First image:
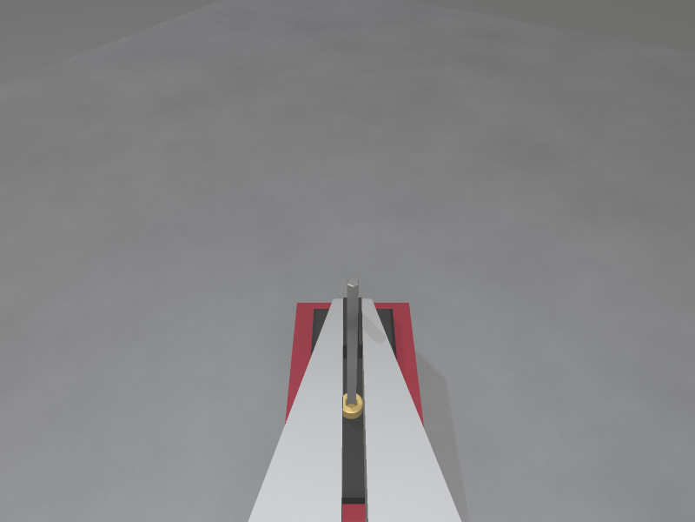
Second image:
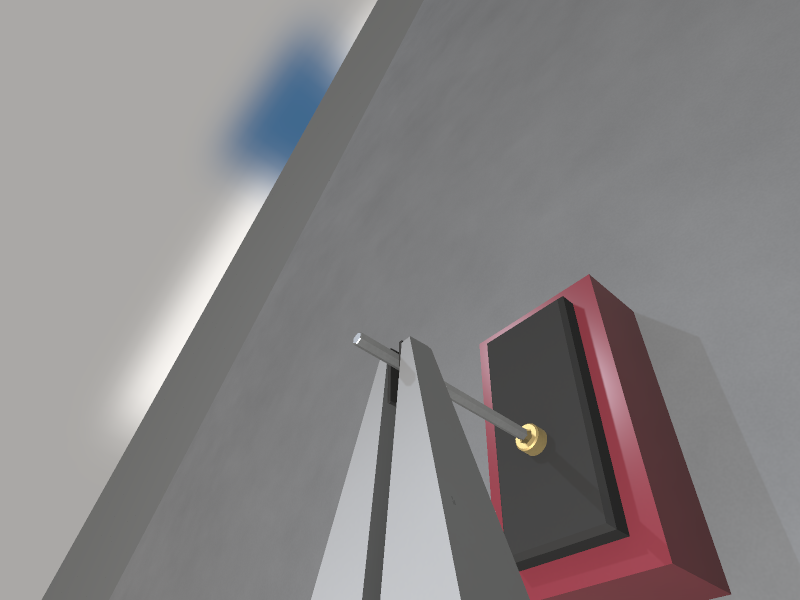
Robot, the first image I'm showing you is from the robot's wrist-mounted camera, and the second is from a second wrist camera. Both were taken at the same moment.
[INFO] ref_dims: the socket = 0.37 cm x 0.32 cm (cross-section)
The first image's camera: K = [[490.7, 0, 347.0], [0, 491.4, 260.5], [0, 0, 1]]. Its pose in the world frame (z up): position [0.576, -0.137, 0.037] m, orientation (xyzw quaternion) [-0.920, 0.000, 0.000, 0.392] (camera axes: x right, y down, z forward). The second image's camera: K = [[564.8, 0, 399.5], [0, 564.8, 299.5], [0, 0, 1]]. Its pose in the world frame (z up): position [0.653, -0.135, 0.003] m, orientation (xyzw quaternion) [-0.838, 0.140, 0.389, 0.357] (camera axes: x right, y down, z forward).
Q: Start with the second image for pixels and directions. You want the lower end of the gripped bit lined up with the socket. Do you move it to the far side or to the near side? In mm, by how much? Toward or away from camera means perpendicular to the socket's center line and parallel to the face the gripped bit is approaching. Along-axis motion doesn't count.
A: 0.0 mm
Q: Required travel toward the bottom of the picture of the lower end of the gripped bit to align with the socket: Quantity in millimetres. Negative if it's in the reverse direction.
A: 0.0
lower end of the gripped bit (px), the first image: x=351, y=400
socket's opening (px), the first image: x=351, y=401
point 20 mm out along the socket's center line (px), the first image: x=351, y=365
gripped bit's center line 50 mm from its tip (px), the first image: x=352, y=292
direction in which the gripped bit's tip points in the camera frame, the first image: [0.00, 0.72, 0.70]
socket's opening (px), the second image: x=525, y=436
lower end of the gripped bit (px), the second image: x=523, y=434
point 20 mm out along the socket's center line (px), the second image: x=471, y=404
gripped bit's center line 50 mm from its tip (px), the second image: x=370, y=346
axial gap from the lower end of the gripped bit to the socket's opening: 1.0 mm
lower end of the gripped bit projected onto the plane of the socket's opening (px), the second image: x=525, y=436
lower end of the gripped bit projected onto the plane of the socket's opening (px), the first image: x=351, y=401
